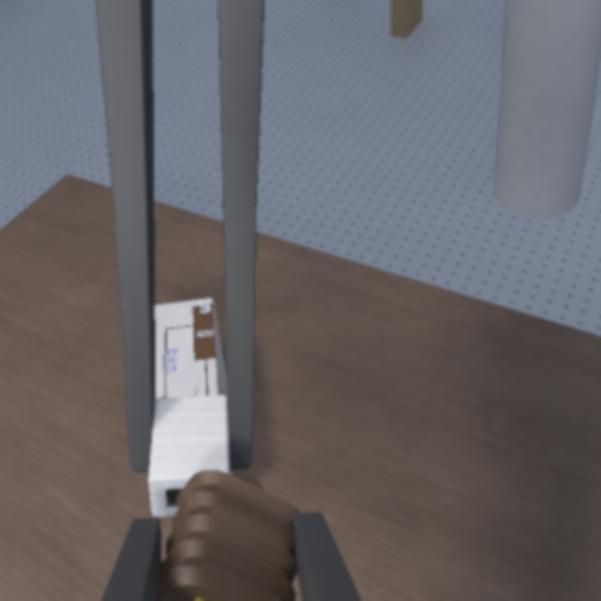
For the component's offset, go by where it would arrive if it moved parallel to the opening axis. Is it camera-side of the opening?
Yes.
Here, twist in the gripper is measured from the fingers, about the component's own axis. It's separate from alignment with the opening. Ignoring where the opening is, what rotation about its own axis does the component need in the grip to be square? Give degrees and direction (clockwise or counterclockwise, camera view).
27° counterclockwise
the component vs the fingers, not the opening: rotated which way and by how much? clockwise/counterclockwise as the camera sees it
clockwise, 27°
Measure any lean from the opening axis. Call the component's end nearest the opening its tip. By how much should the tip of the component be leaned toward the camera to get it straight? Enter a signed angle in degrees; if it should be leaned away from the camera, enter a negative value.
5°
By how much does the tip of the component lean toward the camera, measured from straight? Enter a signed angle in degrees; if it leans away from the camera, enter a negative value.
-5°
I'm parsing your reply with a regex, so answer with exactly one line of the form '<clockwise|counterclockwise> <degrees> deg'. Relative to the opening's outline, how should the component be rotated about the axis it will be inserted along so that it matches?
counterclockwise 26 deg
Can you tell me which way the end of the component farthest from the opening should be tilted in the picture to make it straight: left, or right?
Right
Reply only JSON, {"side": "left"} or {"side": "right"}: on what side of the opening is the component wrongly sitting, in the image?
{"side": "right"}
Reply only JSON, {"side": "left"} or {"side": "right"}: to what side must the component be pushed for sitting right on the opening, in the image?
{"side": "left"}
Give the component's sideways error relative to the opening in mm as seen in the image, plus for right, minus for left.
+12 mm
